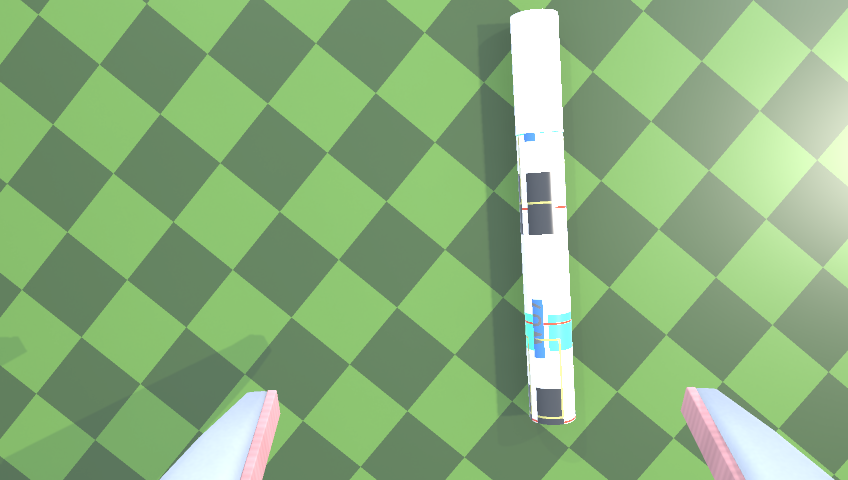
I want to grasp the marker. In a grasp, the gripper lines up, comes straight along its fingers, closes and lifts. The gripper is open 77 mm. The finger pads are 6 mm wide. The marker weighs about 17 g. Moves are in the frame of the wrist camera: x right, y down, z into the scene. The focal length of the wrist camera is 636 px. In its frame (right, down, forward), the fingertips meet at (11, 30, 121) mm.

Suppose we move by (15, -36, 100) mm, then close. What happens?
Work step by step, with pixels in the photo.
Open fingertips: (386, 225) and (608, 223)
Their height above the table: 9 mm
Way in: clear.
The fingers overlap it by 9 mm from their tips.
Width at the pads: 15 mm
Once gripped, the pads press on it about 5° from head-on.
Weight: about 17 g
Center of mass: (543, 219)
The pads can hold that.
Answer: It's held firmly, and lifts cleanly.

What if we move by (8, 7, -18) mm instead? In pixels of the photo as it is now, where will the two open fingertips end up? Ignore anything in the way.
(303, 471) and (776, 468)

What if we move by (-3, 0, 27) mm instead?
(290, 371) and (620, 369)

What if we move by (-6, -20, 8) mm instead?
(257, 292) and (636, 289)

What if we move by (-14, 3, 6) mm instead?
(218, 409) and (601, 406)
